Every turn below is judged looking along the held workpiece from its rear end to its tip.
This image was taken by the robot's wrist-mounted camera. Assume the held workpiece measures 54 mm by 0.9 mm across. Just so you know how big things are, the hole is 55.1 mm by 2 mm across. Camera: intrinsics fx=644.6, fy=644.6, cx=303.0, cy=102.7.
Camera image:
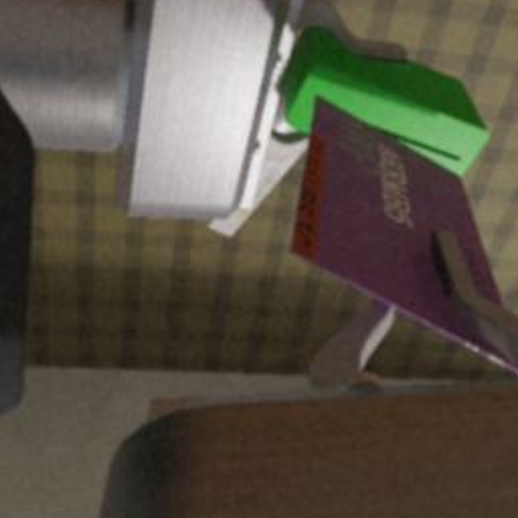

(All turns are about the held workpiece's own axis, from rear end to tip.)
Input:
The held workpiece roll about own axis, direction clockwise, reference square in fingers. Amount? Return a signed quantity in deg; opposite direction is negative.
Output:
31.4

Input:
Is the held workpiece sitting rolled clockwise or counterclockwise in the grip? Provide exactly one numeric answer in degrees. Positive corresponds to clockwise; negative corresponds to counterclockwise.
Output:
31.4
